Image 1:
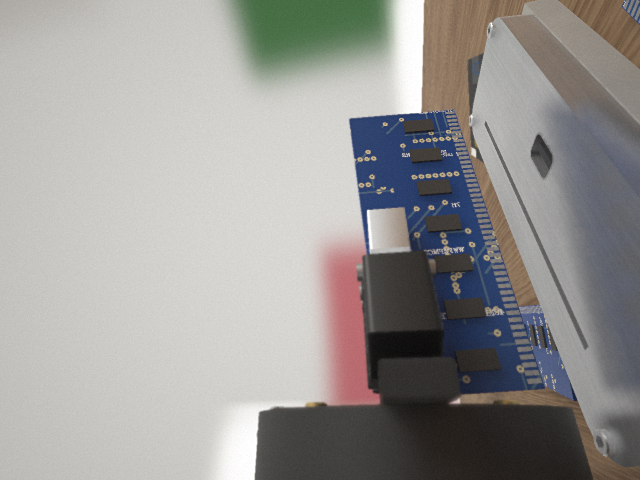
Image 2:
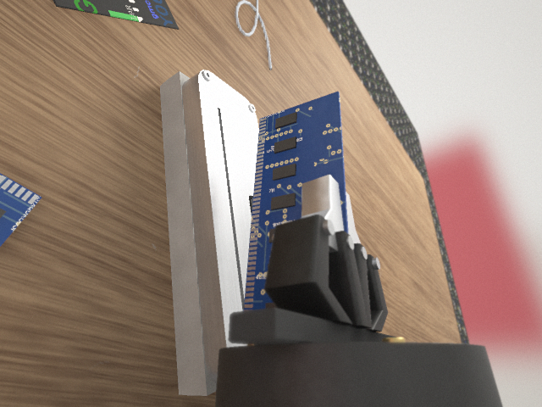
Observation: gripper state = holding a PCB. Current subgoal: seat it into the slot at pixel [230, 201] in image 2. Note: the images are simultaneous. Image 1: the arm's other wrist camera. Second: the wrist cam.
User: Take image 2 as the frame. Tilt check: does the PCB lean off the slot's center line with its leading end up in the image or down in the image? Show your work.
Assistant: Leading end at (252, 209)
30 mm back along its center line: (318, 196)
If it were straight, that would be at (315, 188)
The difference has a component of 8.9 px down in the image
At about 2.6 px/mm, that's 8.9 / 2.6 = 3.4 mm
Its rear end leans asin(3.4 / 30) = 7° that way, so its leading end points up in the image
So: up

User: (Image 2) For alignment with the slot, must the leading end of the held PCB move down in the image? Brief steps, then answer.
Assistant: Leading end at (252, 209), slot at (230, 201)
Gap along the axis ≈ 11.6 mm
Pushed straight in, it lands at (232, 216)
Its miss has a component of 14.7 px down in the image
Scale that way ≈ 2.21 px/mm
Offset = 14.7 / 2.21 = 6.7 mm
So: no

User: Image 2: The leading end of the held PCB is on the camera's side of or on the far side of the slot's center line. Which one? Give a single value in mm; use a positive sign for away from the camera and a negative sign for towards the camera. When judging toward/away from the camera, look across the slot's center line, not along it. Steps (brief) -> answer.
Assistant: Image 2: leading end at (252, 209), slot at (230, 201)
Image 1: leading end at (490, 222), slot at (521, 204)
Let g be the gap along the axis, d the offset away from image 2's camera, and s the offset downward in image 2
s ≈ 6.6 mm
In image 2 it looks 7.7 mm out along the axis: 0.82 g + 0.58 d - 0.02 s = 7.7
In image 1 it looks 5.3 mm across the axis (down is positive): -0.92 d + 0.4 s = 5.3
Solving: g = 11.6 mm, d = -2.9 mm
So: -2.9

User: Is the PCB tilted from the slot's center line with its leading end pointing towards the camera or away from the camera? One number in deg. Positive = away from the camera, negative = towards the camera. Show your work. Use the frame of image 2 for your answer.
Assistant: Leading end at (252, 209)
30 mm back along its center line: (318, 196)
If it were straight, that would be at (315, 188)
The difference has a component of 0.4 px away from the camera
At about 0.89 px/mm, that's 0.4 / 0.89 = 0.4 mm
Its rear end leans asin(0.4 / 30) = 1° that way, so its leading end points towards the camera
So: -1

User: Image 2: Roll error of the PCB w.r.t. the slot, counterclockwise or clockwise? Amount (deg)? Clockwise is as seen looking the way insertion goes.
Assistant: clockwise, 14 degrees

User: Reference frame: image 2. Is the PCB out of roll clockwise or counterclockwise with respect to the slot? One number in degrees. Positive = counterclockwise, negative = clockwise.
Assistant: -14
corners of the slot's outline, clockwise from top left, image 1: (486, 122), (584, 338), (581, 342), (485, 127)
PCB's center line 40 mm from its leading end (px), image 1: (365, 232)
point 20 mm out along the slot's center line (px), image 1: (458, 207)
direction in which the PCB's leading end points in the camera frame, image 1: [1.00, -0.08, -0.02]
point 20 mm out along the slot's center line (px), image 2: (266, 188)
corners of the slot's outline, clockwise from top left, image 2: (217, 110), (220, 112), (245, 311), (242, 312)
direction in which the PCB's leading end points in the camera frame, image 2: [-0.87, 0.17, 0.46]
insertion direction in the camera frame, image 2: [-0.83, 0.28, 0.48]
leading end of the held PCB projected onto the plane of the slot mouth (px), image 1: (528, 220)

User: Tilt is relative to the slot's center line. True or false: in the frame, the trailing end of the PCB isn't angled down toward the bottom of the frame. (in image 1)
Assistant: False

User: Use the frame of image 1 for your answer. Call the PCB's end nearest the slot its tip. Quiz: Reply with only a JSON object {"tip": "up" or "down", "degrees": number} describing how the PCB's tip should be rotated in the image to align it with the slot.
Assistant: {"tip": "down", "degrees": 2}

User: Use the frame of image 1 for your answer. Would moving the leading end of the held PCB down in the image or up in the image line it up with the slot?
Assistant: up

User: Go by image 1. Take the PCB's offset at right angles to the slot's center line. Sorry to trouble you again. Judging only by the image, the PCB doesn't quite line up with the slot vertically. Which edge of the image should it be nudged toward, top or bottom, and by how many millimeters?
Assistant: Top, 5.4 mm
